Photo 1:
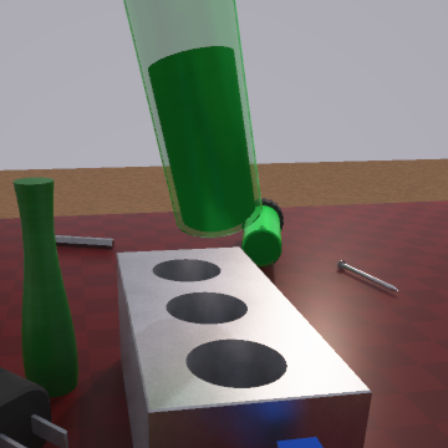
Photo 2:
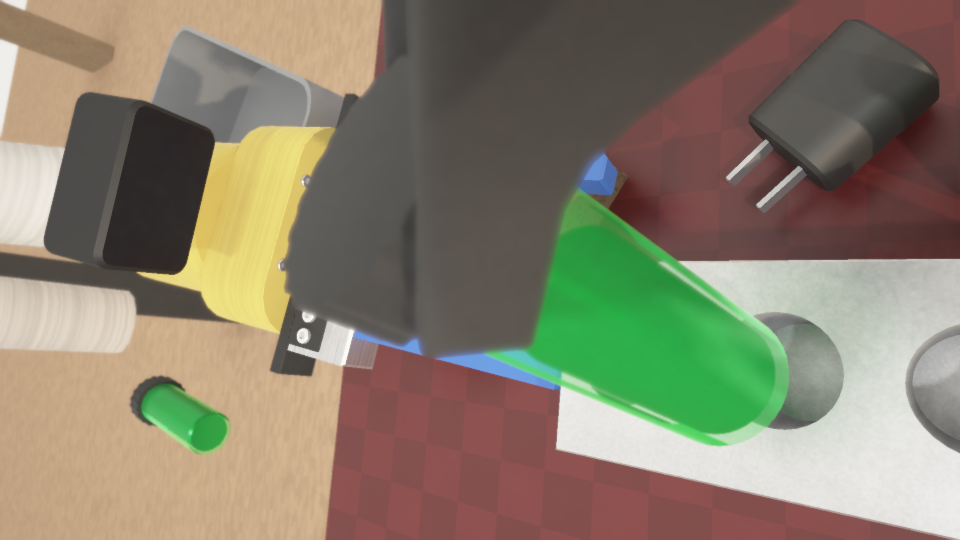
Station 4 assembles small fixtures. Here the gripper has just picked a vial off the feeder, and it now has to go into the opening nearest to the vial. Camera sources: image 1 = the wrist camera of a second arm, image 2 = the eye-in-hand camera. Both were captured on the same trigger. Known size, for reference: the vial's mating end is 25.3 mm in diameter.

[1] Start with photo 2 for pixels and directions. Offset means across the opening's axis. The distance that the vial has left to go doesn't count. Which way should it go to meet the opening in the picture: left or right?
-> Right

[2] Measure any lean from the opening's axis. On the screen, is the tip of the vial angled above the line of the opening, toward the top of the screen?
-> No

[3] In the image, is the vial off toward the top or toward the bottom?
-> Bottom

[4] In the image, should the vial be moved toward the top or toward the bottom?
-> Top

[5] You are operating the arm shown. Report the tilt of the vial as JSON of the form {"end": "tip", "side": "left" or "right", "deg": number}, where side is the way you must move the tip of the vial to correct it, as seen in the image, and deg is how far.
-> {"end": "tip", "side": "left", "deg": 10.5}
